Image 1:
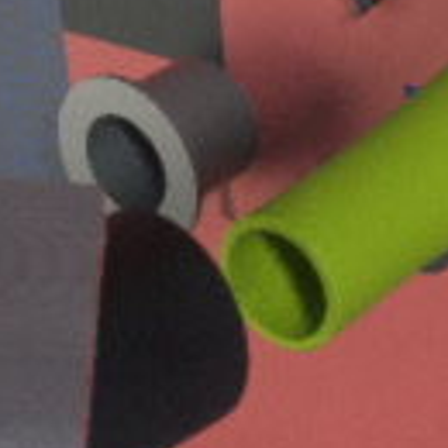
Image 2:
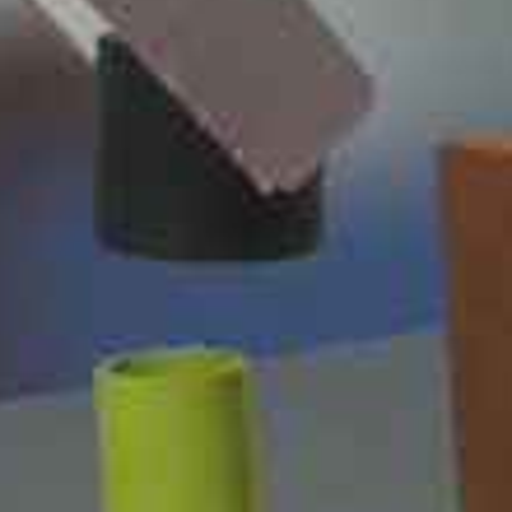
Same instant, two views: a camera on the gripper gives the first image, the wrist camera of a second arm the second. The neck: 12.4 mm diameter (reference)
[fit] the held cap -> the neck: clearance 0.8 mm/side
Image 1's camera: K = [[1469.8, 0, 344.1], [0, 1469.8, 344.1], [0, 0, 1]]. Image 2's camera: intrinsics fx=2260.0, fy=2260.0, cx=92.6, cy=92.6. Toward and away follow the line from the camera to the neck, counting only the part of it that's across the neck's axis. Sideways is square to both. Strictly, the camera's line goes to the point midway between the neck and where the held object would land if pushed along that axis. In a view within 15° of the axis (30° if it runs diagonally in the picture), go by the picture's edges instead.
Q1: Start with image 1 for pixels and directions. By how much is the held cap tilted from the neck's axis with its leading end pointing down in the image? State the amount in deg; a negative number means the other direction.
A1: 6

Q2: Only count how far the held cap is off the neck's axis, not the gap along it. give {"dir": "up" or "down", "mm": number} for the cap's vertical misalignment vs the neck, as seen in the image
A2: {"dir": "up", "mm": 3.0}

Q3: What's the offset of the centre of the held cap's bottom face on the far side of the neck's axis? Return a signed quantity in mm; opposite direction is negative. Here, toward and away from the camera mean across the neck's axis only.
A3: 2.3

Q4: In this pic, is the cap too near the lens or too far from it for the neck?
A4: Too far
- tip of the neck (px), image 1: (276, 285)
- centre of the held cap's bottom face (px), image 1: (166, 317)
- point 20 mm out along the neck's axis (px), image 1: (107, 406)
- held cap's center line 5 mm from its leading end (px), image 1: (118, 341)
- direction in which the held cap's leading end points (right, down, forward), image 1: [0.64, -0.39, 0.67]
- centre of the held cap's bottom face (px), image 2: (207, 242)
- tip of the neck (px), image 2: (170, 362)
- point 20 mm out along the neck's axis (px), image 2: (151, 114)
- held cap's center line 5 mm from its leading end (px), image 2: (208, 181)
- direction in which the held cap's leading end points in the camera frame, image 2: [-0.02, 0.99, 0.11]
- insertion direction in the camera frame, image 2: [0.08, 0.99, 0.08]
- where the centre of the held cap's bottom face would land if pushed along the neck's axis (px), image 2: (215, 357)
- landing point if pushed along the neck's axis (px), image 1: (240, 266)

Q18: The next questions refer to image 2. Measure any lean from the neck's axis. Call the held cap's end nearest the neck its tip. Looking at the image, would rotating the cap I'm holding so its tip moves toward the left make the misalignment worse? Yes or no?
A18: Yes

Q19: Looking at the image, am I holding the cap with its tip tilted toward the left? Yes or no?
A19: Yes
